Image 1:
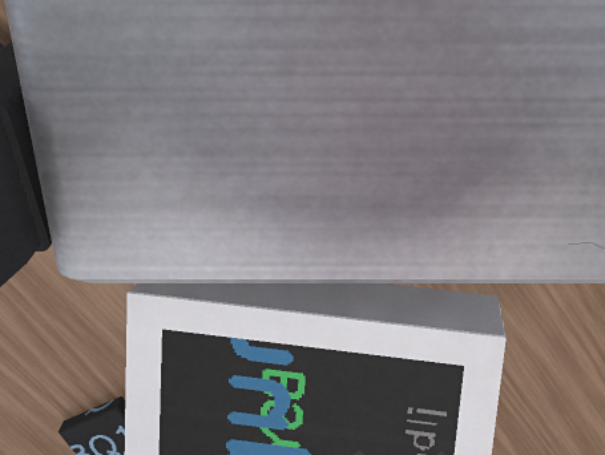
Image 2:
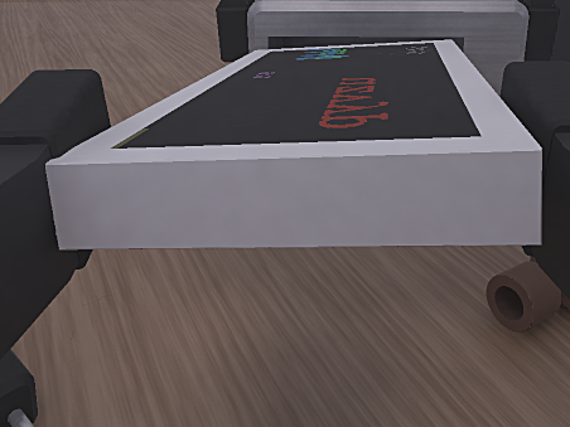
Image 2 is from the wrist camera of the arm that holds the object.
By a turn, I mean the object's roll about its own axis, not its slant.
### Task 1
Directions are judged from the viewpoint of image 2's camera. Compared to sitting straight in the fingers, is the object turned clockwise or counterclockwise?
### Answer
counterclockwise
